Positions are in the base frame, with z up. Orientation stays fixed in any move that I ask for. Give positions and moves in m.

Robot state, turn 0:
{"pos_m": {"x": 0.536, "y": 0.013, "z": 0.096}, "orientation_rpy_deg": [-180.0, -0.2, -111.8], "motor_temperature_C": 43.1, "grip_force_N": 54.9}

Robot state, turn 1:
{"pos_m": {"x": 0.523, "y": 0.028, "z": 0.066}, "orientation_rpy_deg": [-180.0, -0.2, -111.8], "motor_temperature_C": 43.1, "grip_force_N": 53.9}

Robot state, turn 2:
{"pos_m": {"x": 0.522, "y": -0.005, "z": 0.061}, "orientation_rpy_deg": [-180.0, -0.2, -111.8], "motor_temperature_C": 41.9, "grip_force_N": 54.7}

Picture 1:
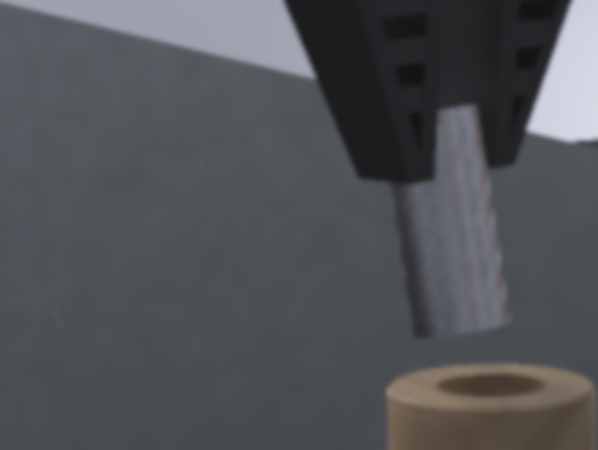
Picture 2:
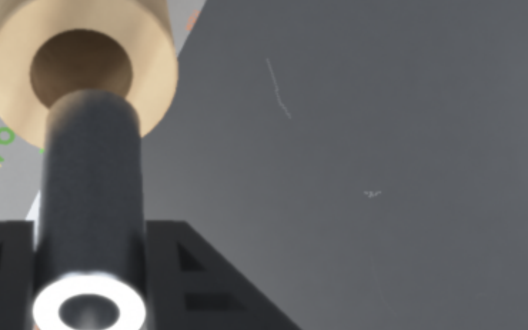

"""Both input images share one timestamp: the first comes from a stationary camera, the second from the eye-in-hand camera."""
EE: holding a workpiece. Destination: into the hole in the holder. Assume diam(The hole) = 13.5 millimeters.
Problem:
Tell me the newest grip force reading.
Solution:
54.7 N
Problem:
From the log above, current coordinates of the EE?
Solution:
{"x": 0.522, "y": -0.005, "z": 0.061}
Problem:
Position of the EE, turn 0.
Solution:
{"x": 0.536, "y": 0.013, "z": 0.096}
